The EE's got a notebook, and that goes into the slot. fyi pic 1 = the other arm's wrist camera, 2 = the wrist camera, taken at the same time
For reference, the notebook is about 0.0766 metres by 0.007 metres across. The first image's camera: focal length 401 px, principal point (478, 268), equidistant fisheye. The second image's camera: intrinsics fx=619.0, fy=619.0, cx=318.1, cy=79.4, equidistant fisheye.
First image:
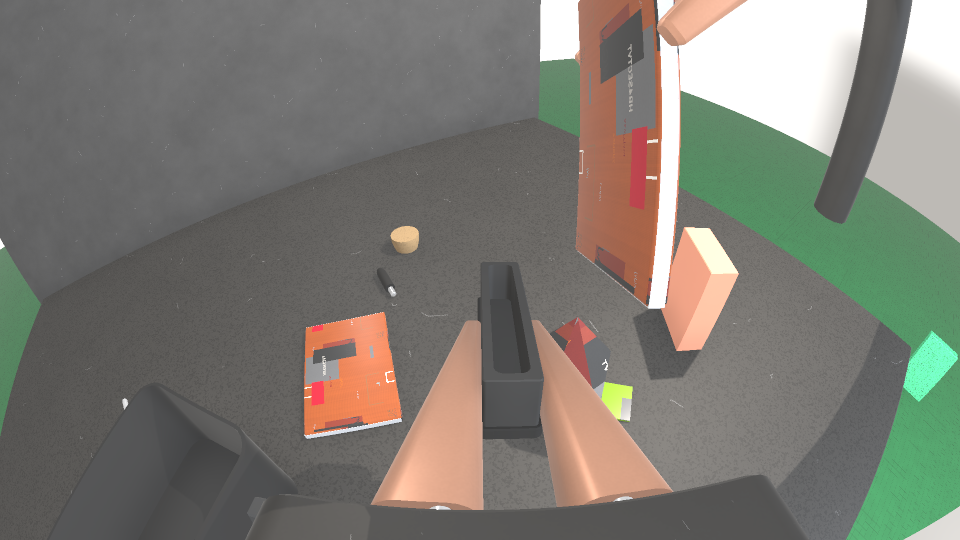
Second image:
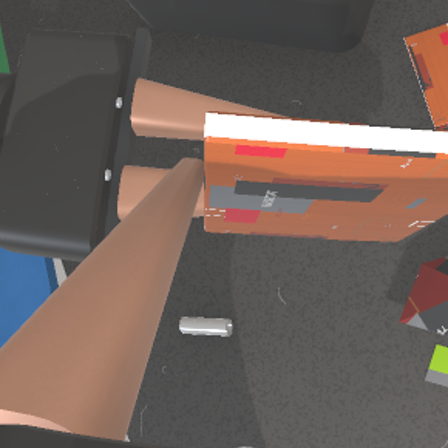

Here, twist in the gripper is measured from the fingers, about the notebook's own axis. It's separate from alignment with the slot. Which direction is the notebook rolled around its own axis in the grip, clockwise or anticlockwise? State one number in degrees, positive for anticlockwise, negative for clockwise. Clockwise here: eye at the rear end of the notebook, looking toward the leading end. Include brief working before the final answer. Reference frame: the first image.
Across its leading end, its midline runs from (604, 272) to (617, 272)
Square in the fingers, that would run from (604, 272) to (617, 272)
So it's rolled about 0°
Answer: 0
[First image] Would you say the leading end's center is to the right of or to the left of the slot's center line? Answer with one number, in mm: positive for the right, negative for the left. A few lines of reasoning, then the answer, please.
Leading end at (610, 272), slot at (504, 306)
Gap along the axis ≈ 17.7 mm
Pushed straight in, it lands at (604, 315)
Its miss has a component of 100.1 px to the right
Scale that way ≈ 2.64 px/mm
Offset = 100.1 / 2.64 = 37.9 mm
Answer: 37.9
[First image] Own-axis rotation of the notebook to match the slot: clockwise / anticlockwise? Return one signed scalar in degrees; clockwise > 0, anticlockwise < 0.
1
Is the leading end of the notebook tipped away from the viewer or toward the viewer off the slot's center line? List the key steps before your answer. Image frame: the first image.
If it were straight, the notebook would be seen about 67° from end-on
It's seen about 76° from end-on
Its rear end leans 76 - 67 = 9° away from the viewer, so its leading end points toward the viewer
Answer: toward
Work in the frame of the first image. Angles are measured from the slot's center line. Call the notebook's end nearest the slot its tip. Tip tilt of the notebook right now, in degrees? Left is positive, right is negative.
-2°
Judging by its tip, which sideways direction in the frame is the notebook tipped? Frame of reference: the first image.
Right
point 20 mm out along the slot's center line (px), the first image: (506, 257)
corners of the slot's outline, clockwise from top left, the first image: (488, 264), (511, 264), (531, 372), (493, 373)
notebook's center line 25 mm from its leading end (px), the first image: (615, 202)
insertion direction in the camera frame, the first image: [0.00, 0.91, 0.40]
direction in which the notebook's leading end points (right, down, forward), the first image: [-0.01, 0.97, 0.24]
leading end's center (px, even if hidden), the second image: (303, 229)
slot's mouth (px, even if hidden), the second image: (325, 154)
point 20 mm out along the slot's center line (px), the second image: (326, 139)
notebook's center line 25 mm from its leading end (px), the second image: (314, 217)
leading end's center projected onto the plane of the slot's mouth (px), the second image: (304, 237)
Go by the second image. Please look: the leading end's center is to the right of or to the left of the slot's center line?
left
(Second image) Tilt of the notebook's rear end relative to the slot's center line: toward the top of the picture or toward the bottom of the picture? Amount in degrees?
1° down
